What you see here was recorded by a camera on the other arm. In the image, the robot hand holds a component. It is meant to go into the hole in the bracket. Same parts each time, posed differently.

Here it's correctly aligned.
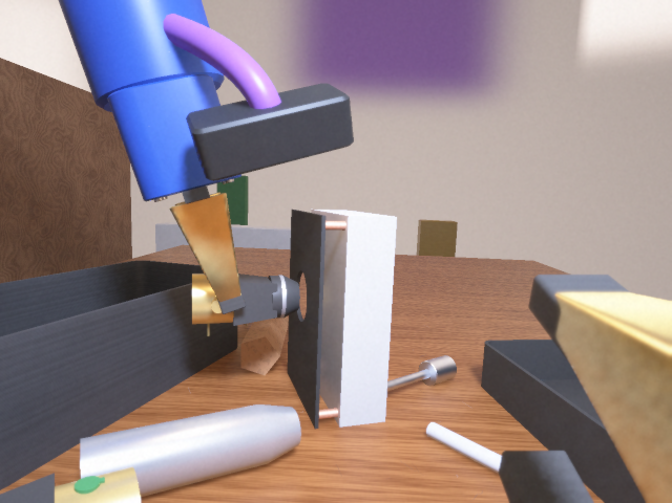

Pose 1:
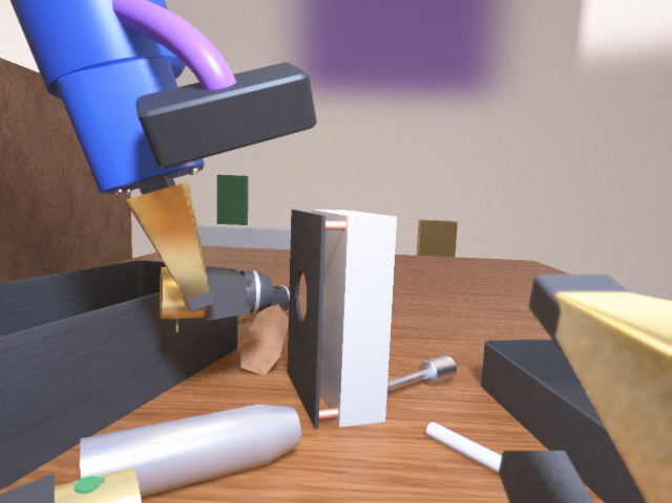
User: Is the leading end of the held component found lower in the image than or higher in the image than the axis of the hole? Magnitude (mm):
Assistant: Higher, 3.2 mm

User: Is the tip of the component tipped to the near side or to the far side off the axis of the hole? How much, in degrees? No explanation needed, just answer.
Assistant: Far side, 7°

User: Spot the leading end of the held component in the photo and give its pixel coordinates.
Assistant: (269, 291)

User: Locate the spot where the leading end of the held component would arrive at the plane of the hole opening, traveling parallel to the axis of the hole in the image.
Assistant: (300, 291)

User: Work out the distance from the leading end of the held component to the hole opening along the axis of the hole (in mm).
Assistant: 19.9 mm

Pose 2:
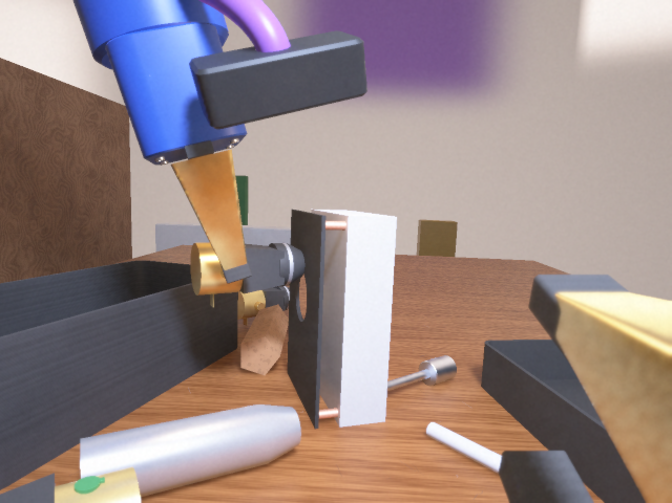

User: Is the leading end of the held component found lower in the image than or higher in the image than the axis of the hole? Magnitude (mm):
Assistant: Higher, 20.5 mm

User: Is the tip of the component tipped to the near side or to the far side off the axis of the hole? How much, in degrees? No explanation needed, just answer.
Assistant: Far side, 11°

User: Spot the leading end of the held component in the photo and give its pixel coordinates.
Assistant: (298, 263)

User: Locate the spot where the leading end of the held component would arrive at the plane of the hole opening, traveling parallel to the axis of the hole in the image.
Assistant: (301, 263)

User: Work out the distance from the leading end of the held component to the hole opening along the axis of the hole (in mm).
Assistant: 2.0 mm

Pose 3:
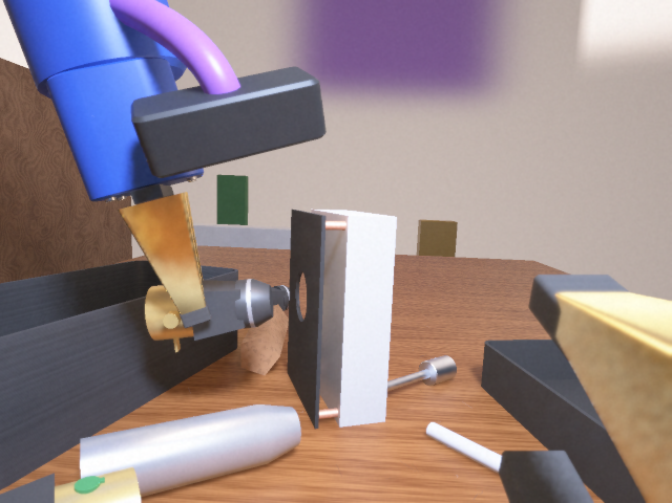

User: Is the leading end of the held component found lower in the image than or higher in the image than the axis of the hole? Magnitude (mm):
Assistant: Lower, 2.4 mm

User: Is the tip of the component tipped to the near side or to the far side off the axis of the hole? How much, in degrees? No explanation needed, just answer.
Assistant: Near side, 14°

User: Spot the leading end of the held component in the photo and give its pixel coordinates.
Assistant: (271, 301)

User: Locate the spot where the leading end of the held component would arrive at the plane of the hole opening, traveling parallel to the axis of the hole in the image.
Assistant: (313, 299)

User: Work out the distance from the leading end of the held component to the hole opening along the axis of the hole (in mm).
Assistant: 23.8 mm

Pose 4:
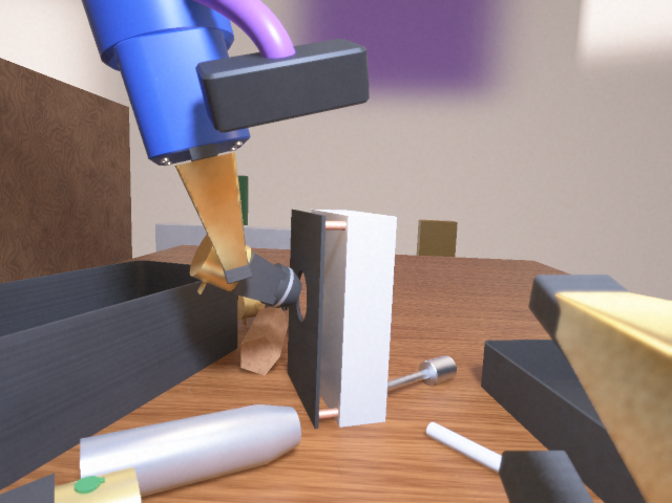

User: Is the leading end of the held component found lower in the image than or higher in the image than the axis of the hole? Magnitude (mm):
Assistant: Higher, 1.8 mm

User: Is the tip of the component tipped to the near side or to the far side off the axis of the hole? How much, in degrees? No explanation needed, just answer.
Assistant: Far side, 17°

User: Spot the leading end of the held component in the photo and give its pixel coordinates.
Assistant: (293, 293)

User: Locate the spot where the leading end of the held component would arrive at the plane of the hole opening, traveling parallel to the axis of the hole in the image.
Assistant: (300, 293)

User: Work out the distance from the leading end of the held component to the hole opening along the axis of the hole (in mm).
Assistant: 4.4 mm

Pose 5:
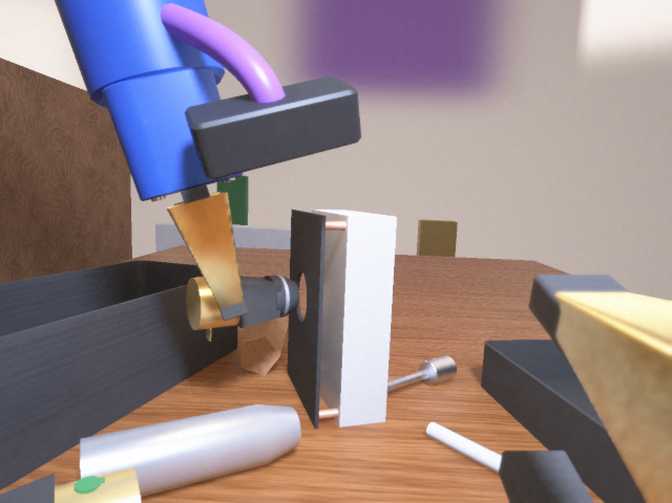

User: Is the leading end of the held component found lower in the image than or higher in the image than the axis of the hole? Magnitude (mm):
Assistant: Higher, 0.8 mm

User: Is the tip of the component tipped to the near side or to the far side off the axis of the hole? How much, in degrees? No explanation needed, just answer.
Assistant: Far side, 16°

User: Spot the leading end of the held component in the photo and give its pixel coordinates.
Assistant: (293, 295)

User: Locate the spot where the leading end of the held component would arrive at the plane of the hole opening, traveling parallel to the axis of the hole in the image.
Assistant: (300, 294)

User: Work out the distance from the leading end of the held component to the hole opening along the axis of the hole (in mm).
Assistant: 4.5 mm

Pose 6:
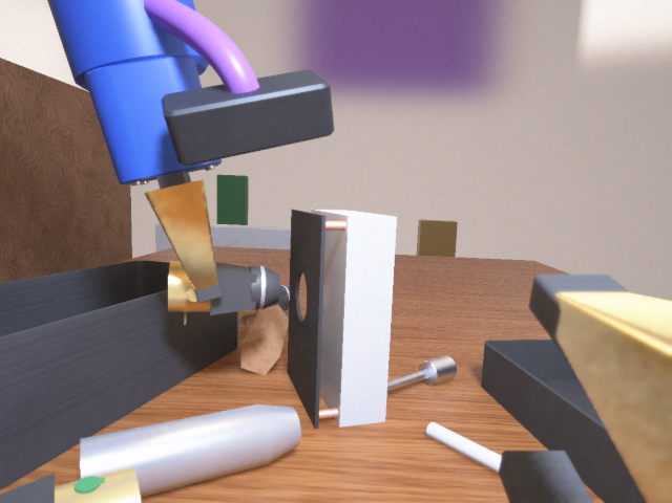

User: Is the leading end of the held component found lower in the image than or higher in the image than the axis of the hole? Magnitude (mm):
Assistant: Higher, 5.5 mm

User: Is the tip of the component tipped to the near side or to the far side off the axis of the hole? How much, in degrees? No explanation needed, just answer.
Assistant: 0°

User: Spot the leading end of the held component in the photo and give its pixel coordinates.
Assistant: (277, 287)

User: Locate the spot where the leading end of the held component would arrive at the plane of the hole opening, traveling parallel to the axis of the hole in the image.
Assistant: (301, 287)

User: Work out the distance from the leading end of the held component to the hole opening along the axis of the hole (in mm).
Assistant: 15.1 mm

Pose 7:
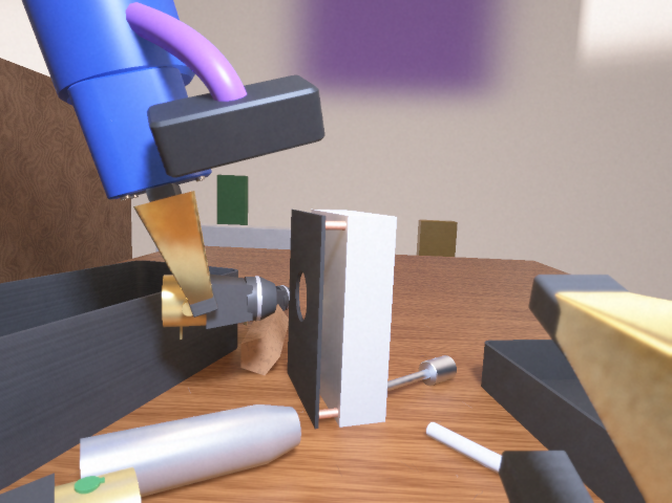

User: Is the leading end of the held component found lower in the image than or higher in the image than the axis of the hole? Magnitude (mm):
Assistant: Lower, 0.8 mm

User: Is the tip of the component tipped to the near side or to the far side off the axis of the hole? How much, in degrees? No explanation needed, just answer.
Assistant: 0°

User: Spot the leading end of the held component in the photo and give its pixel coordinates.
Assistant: (274, 298)

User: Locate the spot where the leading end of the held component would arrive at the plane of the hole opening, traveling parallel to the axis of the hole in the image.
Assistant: (302, 297)

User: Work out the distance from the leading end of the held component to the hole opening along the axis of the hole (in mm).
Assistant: 18.0 mm
